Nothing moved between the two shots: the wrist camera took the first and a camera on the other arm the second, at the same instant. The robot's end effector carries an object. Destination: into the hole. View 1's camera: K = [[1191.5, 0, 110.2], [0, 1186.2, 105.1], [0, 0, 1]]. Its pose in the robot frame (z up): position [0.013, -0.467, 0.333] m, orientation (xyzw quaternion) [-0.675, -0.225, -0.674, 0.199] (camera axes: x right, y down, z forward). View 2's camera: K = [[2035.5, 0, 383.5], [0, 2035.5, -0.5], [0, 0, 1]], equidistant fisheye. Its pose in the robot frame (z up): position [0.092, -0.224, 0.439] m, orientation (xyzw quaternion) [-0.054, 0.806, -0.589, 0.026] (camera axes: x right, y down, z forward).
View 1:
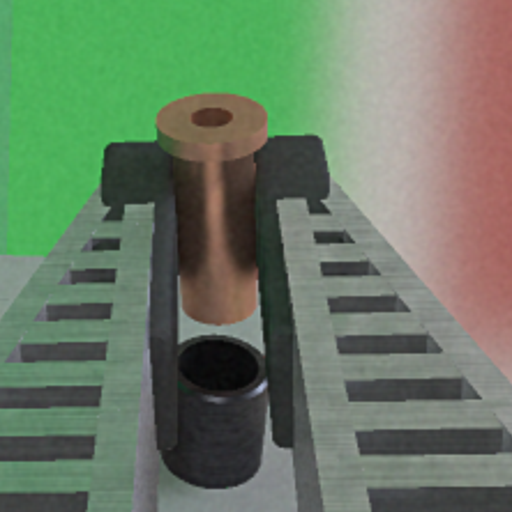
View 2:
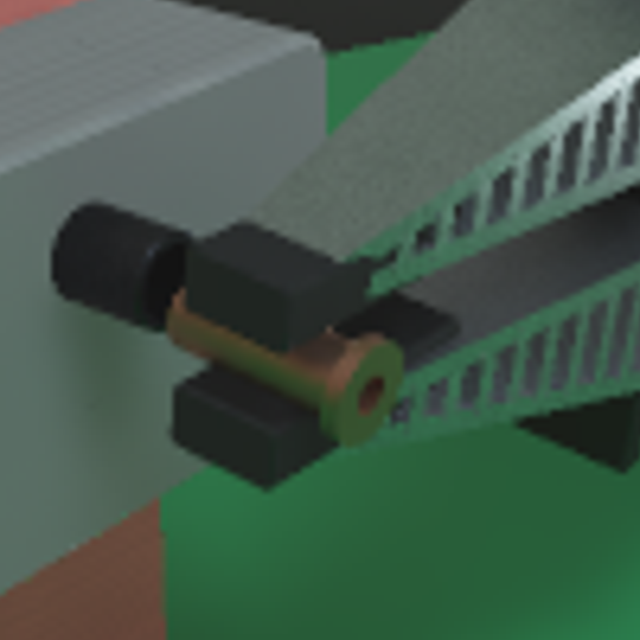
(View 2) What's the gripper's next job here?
Swing the object's rear end 5° toward the top of the picture and 3° toward the viewer, pivoting on its tip. Move the object 2.0 mm toward the top of the picture and 2.8 mm away from the viewer. Then push it straight in.
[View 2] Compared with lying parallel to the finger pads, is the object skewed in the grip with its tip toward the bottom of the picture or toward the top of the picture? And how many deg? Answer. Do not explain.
0°
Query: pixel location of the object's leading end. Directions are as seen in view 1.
[219, 302]
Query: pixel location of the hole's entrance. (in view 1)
[218, 364]
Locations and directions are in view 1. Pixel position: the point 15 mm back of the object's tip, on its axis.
[214, 184]
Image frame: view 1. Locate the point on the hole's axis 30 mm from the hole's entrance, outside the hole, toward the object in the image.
[238, 122]
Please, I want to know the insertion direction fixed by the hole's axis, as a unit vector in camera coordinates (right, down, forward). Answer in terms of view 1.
[-0.03, 0.89, 0.45]
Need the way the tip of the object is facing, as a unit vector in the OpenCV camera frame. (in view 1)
[0.07, 0.89, 0.45]
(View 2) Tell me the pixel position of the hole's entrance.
[172, 282]
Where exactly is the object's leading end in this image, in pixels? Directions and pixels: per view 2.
[193, 310]
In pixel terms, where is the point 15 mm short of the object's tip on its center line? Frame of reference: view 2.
[307, 364]
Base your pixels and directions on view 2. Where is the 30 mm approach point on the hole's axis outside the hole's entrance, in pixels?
[402, 364]
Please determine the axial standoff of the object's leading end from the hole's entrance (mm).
5.9 mm
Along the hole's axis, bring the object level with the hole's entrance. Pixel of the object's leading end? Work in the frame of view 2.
[150, 294]
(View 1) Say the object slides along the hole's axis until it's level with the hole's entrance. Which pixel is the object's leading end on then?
[215, 345]
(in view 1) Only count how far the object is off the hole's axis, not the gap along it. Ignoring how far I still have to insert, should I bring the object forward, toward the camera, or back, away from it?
I should bring it forward.
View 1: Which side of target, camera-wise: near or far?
Far.
